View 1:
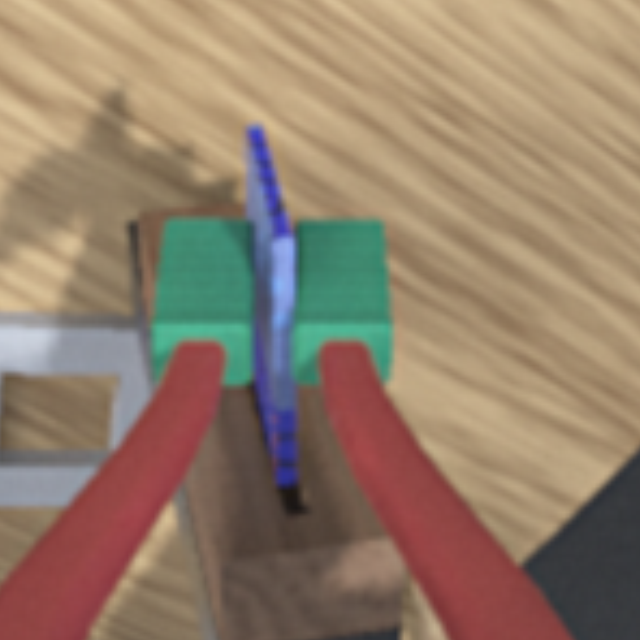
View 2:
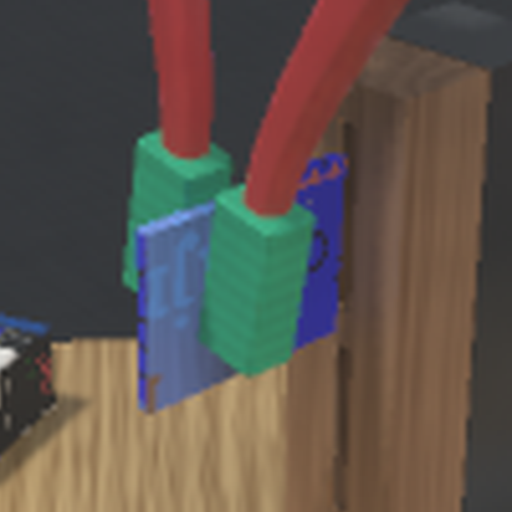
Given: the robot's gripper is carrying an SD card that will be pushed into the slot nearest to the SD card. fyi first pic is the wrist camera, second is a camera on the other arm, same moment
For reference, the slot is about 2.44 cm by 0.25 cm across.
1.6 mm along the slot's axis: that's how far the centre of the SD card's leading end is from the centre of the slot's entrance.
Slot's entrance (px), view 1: (276, 443)
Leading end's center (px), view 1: (272, 416)
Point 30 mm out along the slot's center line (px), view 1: (274, 224)
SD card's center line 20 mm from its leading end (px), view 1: (269, 273)
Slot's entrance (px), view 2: (346, 218)
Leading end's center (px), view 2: (335, 243)
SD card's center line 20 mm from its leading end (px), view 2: (217, 293)
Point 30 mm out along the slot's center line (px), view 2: (164, 289)
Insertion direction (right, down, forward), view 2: [0.76, -0.39, 0.52]
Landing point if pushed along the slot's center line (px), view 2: (344, 240)
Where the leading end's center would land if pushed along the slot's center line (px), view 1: (272, 427)
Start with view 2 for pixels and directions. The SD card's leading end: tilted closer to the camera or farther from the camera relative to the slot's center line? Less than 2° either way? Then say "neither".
neither
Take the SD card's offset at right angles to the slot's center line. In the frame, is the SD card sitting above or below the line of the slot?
Below
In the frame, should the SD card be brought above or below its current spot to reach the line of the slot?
Above
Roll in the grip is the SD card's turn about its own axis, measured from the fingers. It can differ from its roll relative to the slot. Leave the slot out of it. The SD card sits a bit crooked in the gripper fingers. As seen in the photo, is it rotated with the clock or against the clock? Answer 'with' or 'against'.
against
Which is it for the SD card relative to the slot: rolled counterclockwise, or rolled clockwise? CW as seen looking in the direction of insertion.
Clockwise
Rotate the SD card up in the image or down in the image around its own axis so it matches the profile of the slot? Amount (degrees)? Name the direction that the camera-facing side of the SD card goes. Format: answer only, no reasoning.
3° up
